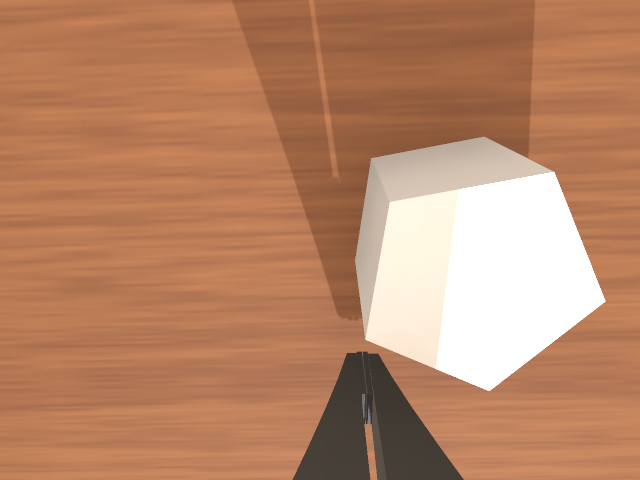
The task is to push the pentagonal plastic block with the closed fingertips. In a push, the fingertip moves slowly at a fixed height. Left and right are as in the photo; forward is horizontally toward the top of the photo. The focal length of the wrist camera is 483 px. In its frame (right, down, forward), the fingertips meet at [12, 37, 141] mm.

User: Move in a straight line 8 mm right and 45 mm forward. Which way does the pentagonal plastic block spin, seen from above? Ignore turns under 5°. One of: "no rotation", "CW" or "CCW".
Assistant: CW

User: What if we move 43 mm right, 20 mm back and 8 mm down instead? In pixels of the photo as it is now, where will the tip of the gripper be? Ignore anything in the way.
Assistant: [491, 405]
